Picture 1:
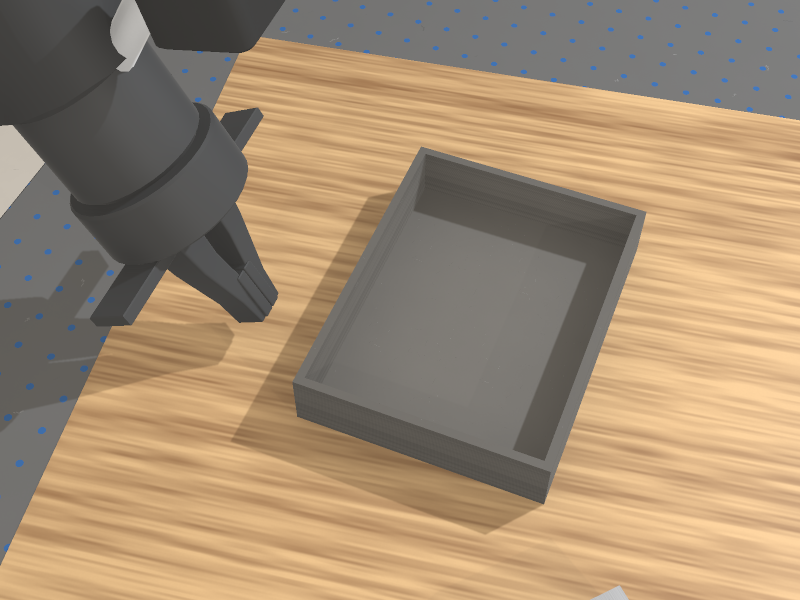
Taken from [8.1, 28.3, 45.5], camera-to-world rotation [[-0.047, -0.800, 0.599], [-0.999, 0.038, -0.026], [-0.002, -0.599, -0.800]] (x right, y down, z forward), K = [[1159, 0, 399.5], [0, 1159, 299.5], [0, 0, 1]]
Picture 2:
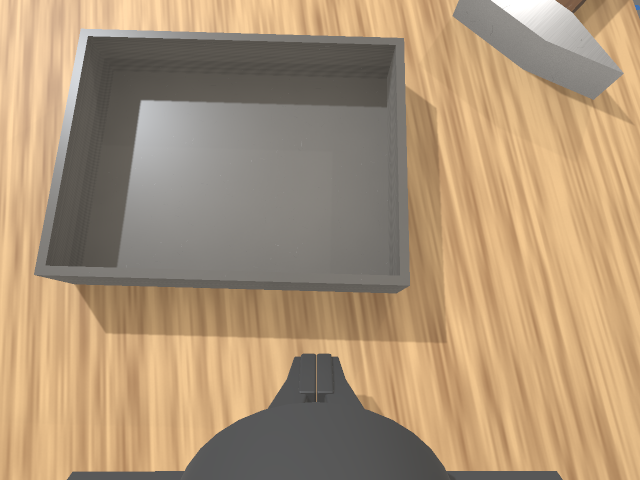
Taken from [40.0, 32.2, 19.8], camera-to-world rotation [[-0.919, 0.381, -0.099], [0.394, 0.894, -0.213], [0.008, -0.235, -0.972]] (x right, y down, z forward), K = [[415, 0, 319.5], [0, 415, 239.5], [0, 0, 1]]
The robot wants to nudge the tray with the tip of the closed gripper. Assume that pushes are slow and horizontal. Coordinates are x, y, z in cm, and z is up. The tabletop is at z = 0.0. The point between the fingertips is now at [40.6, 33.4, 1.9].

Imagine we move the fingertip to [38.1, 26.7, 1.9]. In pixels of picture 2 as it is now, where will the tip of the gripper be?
[308, 206]

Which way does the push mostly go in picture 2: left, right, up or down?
up

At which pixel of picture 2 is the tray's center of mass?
[241, 166]

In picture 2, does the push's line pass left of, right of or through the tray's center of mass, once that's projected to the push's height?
Right of it

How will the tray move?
It slides, and turns counterclockwise by about 15° (seen from above).
